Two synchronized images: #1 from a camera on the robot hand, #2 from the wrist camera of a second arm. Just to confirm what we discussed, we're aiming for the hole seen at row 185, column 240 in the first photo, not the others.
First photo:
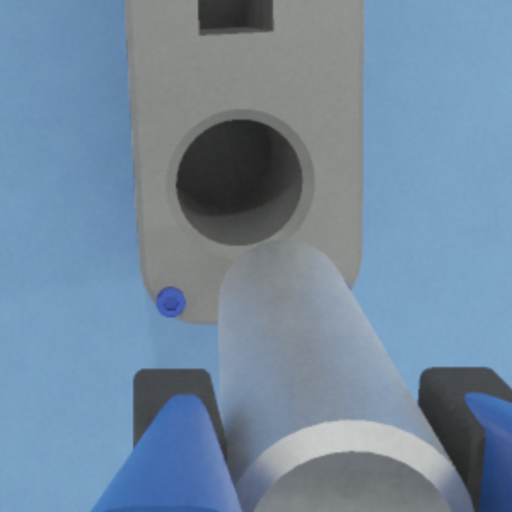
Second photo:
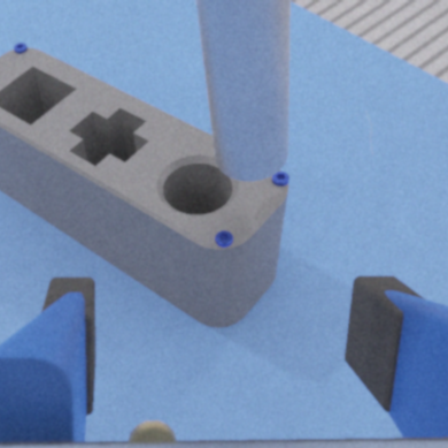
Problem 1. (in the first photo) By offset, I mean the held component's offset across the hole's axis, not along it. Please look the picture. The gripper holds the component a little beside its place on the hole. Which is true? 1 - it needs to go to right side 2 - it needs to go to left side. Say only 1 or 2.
2
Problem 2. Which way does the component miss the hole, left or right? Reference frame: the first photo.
right
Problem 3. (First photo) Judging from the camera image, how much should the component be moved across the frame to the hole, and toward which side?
5.6 mm toward the left
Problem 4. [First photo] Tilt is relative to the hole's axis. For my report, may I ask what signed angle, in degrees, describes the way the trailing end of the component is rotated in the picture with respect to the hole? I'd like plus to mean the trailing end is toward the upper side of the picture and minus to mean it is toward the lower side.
+3°
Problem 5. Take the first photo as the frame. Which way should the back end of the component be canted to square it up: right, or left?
It should be canted right.
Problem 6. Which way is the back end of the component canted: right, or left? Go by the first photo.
It's canted left.
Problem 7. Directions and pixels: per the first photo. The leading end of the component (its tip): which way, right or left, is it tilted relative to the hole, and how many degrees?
Right, 5°
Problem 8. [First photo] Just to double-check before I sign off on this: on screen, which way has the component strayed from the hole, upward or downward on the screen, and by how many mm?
Downward, 17.2 mm
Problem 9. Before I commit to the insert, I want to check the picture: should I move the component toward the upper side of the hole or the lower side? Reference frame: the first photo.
Move it toward the upper side in the picture.
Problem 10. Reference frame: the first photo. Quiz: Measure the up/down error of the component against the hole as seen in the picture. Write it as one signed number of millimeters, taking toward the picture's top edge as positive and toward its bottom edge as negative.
-17.2 mm
